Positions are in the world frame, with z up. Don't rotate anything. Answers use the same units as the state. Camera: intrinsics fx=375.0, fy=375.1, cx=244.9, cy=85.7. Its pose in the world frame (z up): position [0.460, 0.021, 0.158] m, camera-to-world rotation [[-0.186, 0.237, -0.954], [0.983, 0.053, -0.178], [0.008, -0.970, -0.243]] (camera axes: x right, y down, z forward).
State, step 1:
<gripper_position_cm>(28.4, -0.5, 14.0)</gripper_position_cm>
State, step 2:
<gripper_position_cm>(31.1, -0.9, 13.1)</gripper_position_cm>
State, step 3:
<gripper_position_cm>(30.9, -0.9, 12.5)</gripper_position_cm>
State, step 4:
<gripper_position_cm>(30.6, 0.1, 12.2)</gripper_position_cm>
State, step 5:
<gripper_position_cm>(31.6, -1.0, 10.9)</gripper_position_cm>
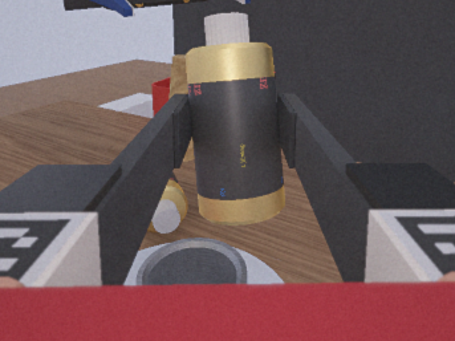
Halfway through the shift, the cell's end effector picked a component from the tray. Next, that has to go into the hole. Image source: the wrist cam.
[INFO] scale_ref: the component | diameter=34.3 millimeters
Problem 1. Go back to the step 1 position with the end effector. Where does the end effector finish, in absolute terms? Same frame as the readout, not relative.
(28.4, -0.5, 14.0)

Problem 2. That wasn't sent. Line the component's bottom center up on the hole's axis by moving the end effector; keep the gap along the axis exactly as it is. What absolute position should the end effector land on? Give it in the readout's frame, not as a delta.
(31.9, -3.1, 10.9)
